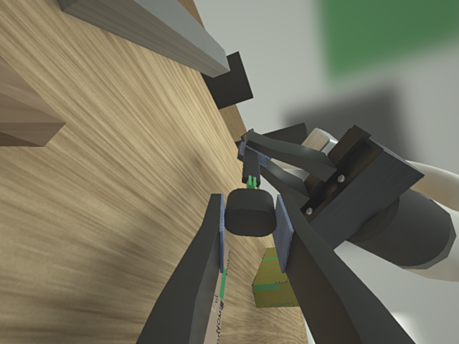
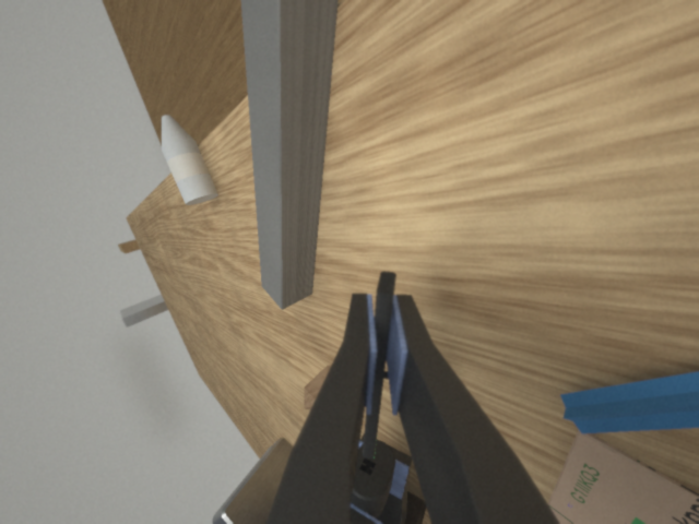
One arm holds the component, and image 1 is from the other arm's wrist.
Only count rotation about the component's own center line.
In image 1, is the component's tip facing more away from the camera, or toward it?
Toward

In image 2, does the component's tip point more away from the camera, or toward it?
Away

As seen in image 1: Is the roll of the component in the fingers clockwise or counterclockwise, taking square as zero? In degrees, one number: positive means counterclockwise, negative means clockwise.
11
